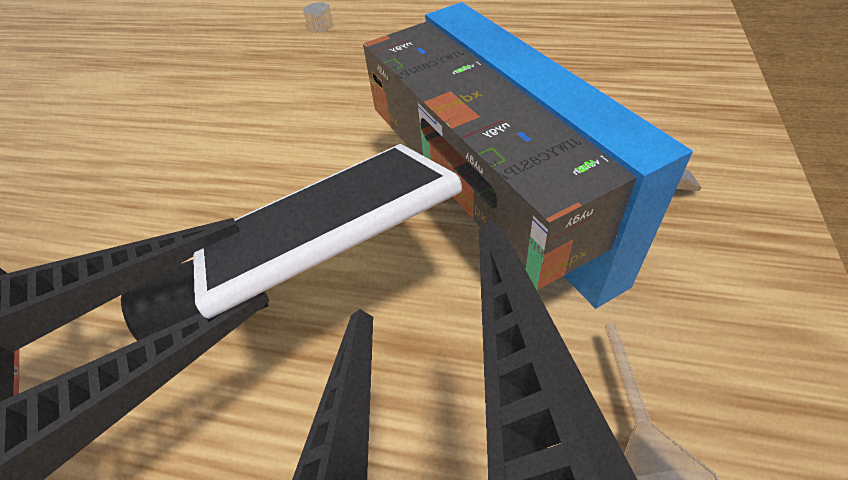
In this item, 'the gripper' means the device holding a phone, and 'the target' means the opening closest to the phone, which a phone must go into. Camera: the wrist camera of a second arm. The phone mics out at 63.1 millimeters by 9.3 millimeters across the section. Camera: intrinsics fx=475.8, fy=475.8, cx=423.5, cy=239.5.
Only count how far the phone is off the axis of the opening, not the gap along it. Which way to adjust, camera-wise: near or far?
Far.
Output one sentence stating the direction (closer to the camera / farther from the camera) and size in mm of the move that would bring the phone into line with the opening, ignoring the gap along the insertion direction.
Move it 1.8 mm farther from the camera.
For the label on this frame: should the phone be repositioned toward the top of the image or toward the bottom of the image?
Bottom
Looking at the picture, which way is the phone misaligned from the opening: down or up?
Up
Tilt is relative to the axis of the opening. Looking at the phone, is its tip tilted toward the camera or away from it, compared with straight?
toward
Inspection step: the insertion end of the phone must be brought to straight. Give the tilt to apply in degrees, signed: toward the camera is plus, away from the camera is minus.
-2°
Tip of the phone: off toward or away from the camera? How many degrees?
Toward, 2°
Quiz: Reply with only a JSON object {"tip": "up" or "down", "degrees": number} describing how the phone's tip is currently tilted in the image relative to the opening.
{"tip": "up", "degrees": 2}
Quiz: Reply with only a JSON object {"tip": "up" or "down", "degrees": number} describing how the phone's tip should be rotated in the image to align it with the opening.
{"tip": "down", "degrees": 2}
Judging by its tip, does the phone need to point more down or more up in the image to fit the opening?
down
